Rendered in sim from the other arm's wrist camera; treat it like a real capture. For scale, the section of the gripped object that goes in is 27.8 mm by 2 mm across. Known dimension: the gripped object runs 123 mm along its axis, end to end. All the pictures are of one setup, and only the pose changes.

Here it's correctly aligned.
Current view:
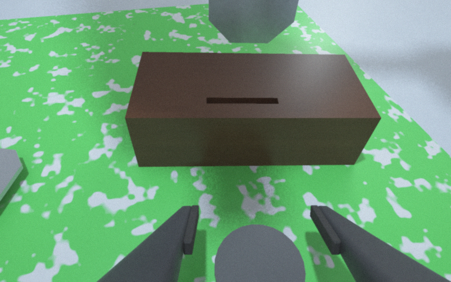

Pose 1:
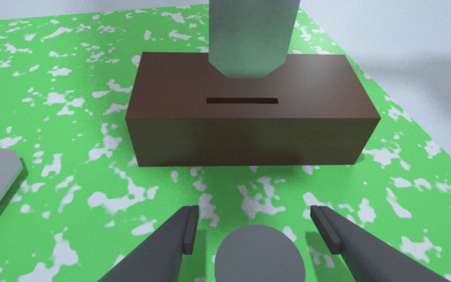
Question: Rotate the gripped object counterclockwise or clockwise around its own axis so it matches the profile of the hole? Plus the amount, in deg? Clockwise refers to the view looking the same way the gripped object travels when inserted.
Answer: clockwise, 0.5°
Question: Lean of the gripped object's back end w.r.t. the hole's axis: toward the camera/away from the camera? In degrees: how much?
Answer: toward, 4.6°
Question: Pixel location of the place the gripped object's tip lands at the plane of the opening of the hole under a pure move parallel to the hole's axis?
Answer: [242, 99]

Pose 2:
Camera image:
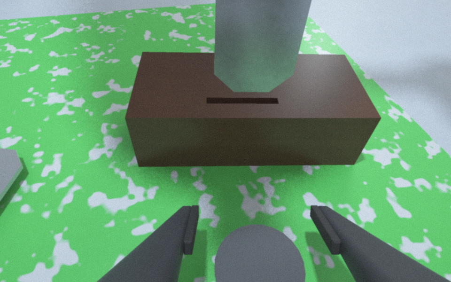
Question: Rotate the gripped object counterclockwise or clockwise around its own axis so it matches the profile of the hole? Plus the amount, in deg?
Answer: clockwise, 0.3°
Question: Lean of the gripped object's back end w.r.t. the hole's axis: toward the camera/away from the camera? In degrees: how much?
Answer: 0.0°
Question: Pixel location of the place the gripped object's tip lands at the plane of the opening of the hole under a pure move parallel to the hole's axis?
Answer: [248, 111]
